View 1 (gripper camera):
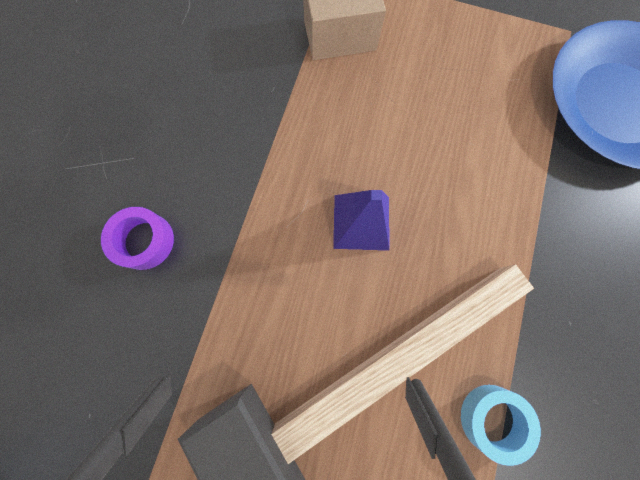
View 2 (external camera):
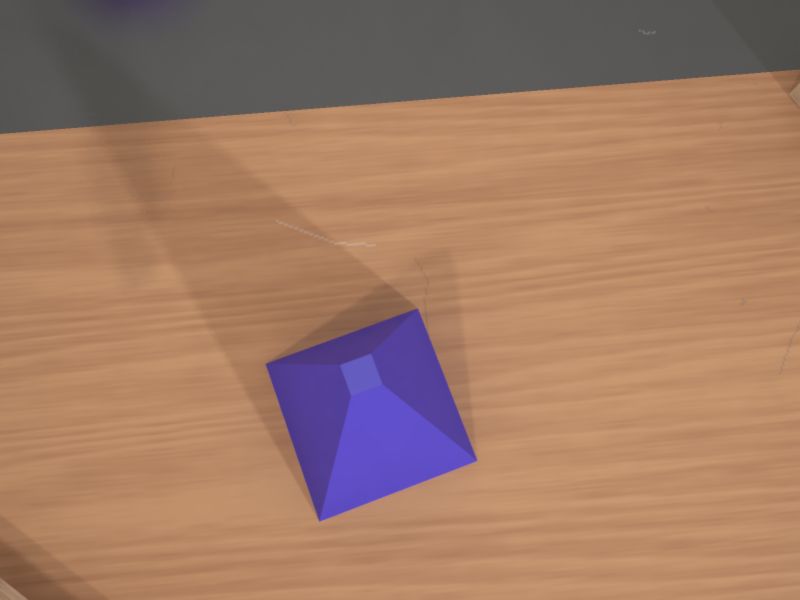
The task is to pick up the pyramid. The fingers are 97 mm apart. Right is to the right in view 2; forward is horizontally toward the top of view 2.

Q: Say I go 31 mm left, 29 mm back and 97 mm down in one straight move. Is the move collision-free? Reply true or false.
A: false
